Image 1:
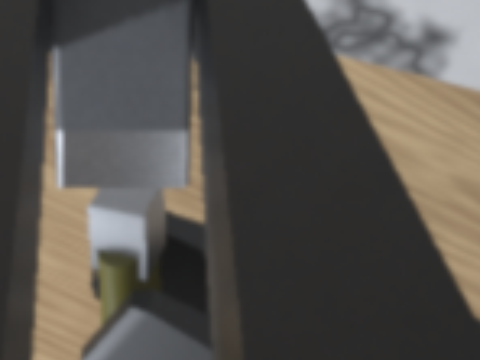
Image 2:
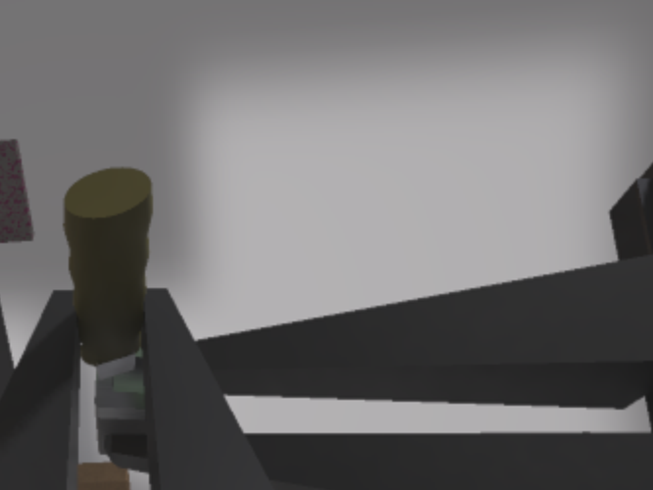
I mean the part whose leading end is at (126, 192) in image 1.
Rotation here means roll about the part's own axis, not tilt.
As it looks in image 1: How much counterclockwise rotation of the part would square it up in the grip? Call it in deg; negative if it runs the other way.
+16.9
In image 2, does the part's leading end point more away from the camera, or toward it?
Away
